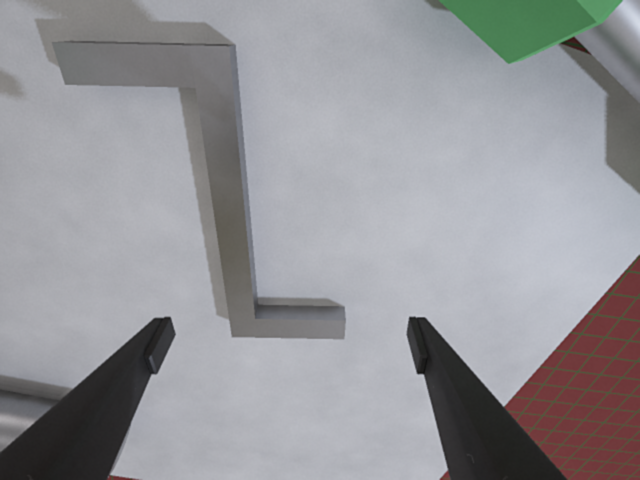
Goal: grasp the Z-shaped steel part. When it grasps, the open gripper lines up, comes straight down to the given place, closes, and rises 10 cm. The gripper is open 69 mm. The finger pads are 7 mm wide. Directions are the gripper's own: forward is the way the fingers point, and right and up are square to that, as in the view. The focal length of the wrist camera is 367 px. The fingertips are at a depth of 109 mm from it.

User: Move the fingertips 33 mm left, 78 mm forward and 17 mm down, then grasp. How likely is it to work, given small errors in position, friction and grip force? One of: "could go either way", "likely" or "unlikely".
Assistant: likely

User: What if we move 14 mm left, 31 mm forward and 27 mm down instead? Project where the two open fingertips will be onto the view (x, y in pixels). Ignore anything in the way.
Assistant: [179, 320] and [349, 320]

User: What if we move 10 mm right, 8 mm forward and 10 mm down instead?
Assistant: [220, 329] and [430, 329]

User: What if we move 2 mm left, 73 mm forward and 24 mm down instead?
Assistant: [231, 256] and [369, 256]

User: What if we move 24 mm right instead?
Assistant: [255, 324] and [489, 324]

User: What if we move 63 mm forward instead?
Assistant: [223, 223] and [379, 222]

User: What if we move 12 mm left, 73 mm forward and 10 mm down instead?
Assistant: [205, 232] and [348, 231]

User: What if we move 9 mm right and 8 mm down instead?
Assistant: [208, 344] and [434, 344]
